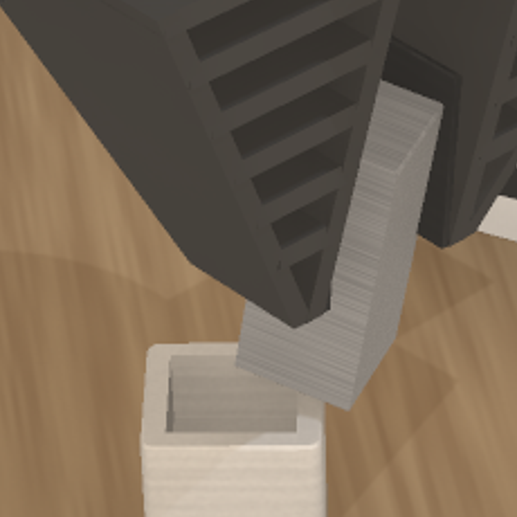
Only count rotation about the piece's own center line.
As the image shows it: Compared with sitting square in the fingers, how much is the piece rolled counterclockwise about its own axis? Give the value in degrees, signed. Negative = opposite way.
23
